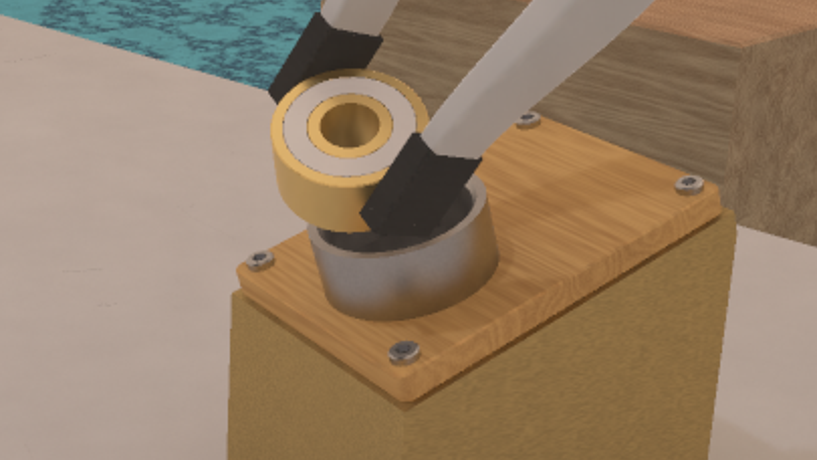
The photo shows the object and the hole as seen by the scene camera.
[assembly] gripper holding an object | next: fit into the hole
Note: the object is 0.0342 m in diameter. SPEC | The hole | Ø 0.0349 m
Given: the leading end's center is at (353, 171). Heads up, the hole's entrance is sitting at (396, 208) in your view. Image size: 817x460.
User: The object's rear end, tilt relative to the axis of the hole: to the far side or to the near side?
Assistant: near side
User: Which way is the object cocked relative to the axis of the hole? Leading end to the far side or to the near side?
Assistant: far side
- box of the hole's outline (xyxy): [322, 170, 471, 249]
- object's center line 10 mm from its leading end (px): (351, 142)
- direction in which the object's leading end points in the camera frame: [-0.02, 0.64, 0.77]
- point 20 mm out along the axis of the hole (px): (377, 131)
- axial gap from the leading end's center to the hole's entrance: 12.5 mm
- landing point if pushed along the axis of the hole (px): (365, 219)
